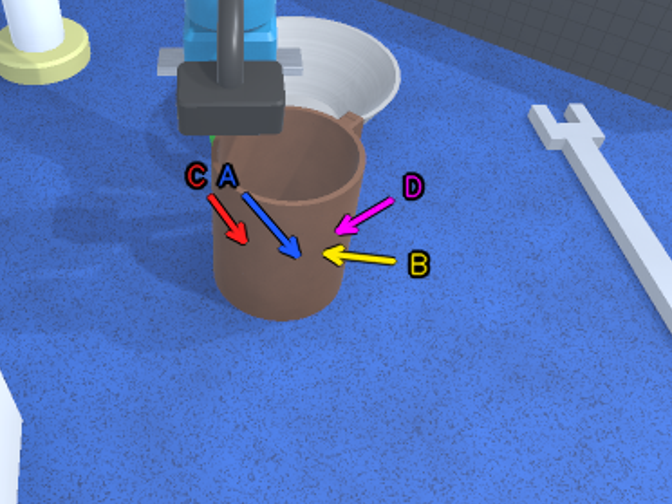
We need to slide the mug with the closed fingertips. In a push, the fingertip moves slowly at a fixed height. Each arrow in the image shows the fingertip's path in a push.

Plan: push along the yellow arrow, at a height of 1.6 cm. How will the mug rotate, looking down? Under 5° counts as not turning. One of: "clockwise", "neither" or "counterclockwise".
neither
